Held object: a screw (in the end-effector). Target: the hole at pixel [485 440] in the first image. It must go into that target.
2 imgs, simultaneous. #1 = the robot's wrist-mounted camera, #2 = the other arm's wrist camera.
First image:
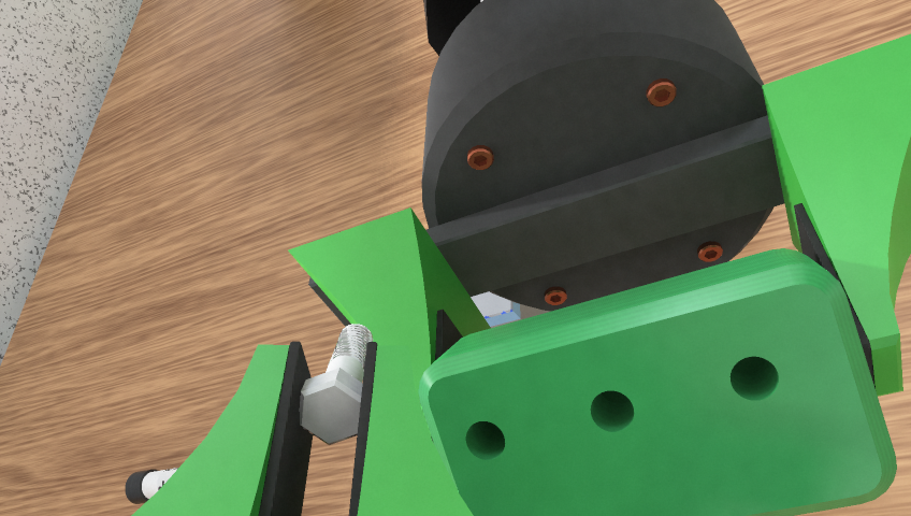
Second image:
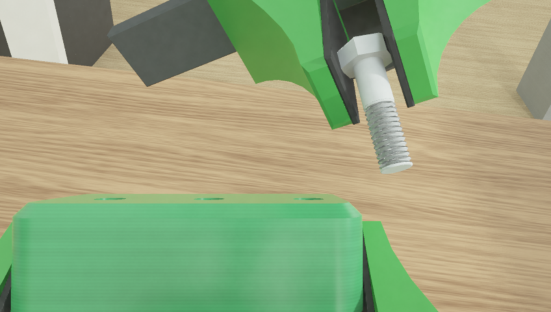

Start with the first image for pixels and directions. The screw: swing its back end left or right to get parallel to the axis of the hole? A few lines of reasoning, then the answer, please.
Tip at (356,338)
20 mm back along its center line: (333,410)
If it were straight, that would be at (288,378)
The difference has a component of 40.1 px right
At about 7.67 px/mm, that's 40.1 / 7.67 = 5.2 mm
Its back end leans asin(5.2 / 20) = 15° that way, so its tip points left
Answer: Left
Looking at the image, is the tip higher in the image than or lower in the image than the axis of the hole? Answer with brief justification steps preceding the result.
Tip at (356,338), hole at (485,440)
Gap along the axis ≈ 5.9 mm
Pushed straight in, it lands at (372,329)
Its miss has a component of 100.9 px up in the image
Scale that way ≈ 6.44 px/mm
Offset = 100.9 / 6.44 = 15.7 mm
Answer: Higher
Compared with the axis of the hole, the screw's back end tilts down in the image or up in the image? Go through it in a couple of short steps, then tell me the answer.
Tip at (356,338)
20 mm back along its center line: (333,410)
If it were straight, that would be at (288,378)
The difference has a component of 30.2 px down in the image
At about 8.13 px/mm, that's 30.2 / 8.13 = 3.7 mm
Its back end leans asin(3.7 / 20) = 11° that way, so its tip points up in the image
Answer: Down
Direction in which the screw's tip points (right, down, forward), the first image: [0.01, -0.32, 0.95]
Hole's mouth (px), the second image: (308,198)
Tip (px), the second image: (396,169)
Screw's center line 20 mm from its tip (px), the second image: (364,52)
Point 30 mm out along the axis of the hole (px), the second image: (308,46)
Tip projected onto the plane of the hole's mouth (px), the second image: (396,208)
